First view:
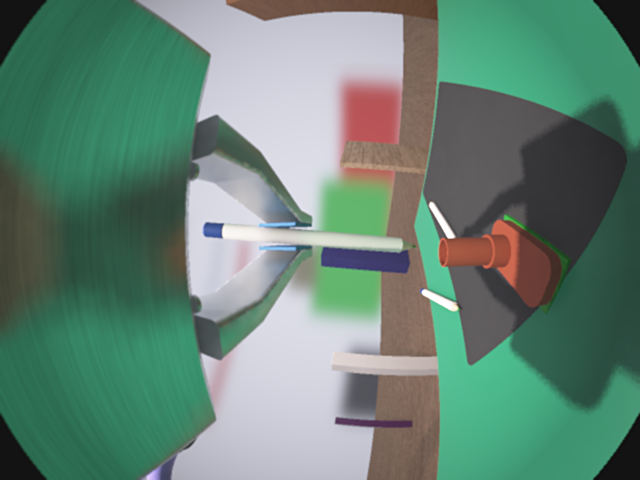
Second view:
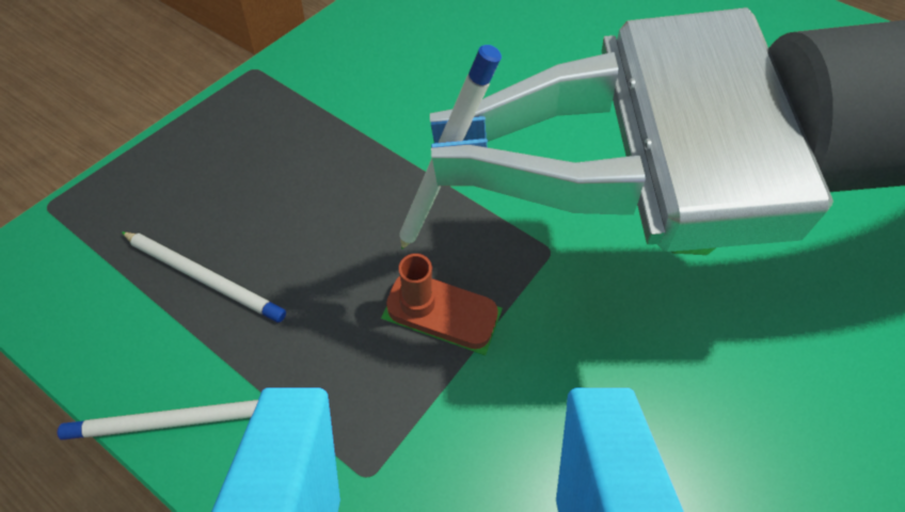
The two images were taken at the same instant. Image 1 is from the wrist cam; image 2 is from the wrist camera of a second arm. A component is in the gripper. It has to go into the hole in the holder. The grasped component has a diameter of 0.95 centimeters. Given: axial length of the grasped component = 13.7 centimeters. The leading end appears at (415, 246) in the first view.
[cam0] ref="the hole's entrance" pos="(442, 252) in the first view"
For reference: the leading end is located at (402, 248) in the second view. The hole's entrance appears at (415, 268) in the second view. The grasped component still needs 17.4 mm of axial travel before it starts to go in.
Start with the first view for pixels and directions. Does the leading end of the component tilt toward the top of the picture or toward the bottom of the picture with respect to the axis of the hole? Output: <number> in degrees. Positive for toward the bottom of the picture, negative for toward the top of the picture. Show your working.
Leading end at (415, 246)
50 mm back along its center line: (344, 240)
If it were straight, that would be at (342, 247)
The difference has a component of 5.7 px toward the top of the picture
At about 1.55 px/mm, that's 5.7 / 1.55 = 3.7 mm
Its back end leans asin(3.7 / 50) = 4° that way, so its leading end points toward the bottom of the picture
=> 4

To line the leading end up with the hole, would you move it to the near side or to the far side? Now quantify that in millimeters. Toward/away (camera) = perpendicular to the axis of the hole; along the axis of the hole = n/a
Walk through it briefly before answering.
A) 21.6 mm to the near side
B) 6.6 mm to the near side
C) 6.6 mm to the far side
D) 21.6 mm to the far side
The first view: leading end at (415, 246), hole at (442, 252)
The second view: leading end at (402, 248), hole at (415, 268)
Let g be the gap along the axis, d the offset away from the first view's camera, and s the offset downward in the first view
s ≈ -4.2 mm
In the first view it looks 18.5 mm out along the axis: 0.94 g + 0.34 d = 18.5
In the second view it looks -6.7 mm across the axis (right is positive): -1.0 d + 0.02 s = -6.7
Solving: g = 17.3 mm, d = 6.6 mm
=> B

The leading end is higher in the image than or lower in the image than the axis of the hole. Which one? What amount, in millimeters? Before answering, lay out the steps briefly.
Leading end at (415, 246), hole at (442, 252)
Gap along the axis ≈ 17.4 mm
Pushed straight in, it lands at (439, 246)
Its miss has a component of 6.3 px toward the top of the picture
Scale that way ≈ 1.5 px/mm
Offset = 6.3 / 1.5 = 4.2 mm
=> higher, 4.2 mm

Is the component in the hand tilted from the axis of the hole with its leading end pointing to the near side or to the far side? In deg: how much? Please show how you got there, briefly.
If it were straight, the component would be seen about 77° from end-on
It's seen about 60° from end-on
Its back end leans 77 - 60 = 17° to the near side, so its leading end points to the far side
=> far side, 17°

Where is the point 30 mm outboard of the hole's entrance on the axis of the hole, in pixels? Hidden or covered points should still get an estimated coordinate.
(399, 253)

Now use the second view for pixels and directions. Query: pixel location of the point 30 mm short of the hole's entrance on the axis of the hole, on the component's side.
(413, 242)

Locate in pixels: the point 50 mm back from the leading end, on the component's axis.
(427, 193)

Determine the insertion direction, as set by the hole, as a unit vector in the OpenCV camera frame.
[-0.02, 0.48, 0.88]

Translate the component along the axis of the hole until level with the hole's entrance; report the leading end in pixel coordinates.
(403, 262)
